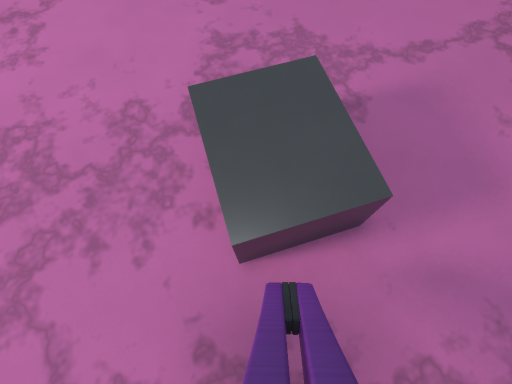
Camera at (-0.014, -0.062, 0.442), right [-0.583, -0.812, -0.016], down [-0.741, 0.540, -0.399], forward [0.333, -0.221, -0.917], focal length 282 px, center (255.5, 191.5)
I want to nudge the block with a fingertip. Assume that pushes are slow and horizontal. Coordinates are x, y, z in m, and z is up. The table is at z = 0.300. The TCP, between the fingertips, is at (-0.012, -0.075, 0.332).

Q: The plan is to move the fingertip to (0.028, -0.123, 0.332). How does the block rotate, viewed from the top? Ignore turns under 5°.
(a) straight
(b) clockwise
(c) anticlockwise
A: c

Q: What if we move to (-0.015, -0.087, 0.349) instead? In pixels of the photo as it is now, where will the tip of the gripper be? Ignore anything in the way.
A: (328, 269)

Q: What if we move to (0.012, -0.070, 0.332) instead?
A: (239, 243)
